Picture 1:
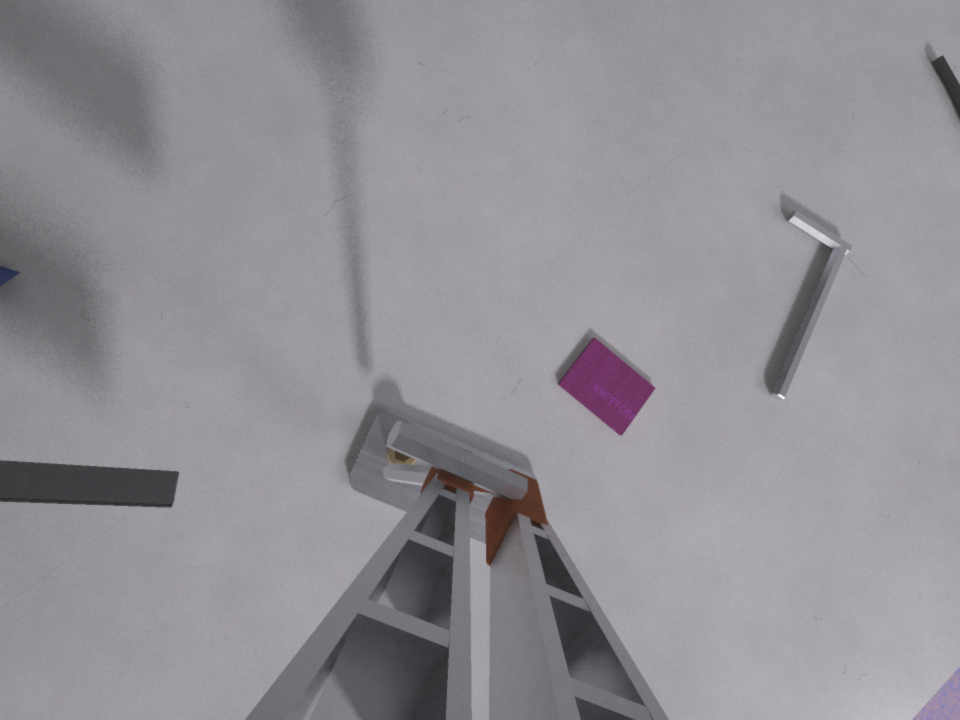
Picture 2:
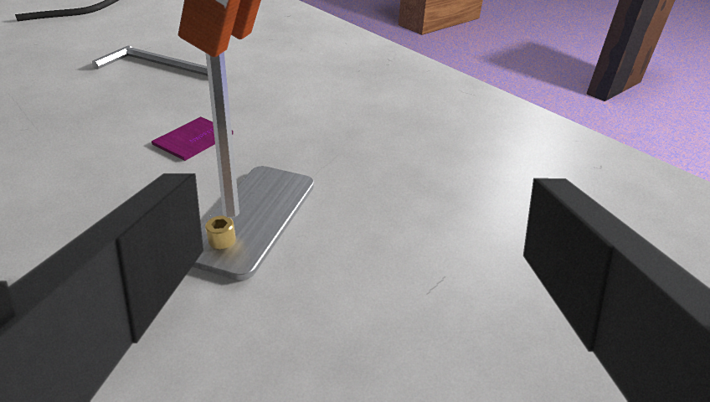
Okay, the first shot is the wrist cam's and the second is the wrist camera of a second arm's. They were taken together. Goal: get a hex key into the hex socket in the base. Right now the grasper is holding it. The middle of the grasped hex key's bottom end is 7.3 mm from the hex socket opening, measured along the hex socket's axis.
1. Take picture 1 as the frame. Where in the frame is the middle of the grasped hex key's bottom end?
(390, 471)

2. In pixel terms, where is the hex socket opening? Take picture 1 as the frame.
(402, 453)

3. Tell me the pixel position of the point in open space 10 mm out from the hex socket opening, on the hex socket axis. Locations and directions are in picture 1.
(403, 454)

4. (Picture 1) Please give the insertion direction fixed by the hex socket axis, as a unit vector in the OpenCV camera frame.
[-0.16, 0.14, 0.98]

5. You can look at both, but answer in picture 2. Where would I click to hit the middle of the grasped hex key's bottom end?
(231, 215)

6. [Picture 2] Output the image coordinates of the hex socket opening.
(219, 223)

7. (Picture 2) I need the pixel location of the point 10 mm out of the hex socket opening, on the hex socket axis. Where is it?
(215, 202)

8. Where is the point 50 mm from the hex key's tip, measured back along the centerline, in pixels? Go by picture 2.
(216, 71)

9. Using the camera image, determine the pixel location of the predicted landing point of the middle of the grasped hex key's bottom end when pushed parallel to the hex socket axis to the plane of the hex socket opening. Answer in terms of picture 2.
(233, 230)

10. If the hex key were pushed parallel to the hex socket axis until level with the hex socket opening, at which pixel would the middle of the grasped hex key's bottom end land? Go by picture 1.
(390, 470)

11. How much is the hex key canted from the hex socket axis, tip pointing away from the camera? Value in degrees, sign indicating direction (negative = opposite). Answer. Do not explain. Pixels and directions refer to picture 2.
-18

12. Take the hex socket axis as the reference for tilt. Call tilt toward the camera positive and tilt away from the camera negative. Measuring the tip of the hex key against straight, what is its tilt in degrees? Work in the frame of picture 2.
+18°

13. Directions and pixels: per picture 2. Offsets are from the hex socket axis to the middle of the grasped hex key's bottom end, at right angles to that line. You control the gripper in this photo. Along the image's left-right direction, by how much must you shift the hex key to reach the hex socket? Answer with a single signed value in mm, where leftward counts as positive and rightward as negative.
+4.7 mm

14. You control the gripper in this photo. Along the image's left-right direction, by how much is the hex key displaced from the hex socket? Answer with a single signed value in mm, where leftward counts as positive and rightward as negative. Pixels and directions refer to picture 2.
-4.7 mm

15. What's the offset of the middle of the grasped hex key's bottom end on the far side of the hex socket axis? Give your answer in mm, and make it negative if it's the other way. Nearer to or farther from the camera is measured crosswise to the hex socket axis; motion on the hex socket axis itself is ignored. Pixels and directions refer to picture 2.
-5.1

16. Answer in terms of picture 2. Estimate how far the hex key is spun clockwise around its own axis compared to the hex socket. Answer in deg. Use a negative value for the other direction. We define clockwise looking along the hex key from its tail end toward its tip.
0

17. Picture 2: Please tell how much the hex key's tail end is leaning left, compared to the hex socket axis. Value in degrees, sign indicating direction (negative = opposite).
-3

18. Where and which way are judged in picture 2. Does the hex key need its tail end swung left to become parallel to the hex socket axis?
Yes
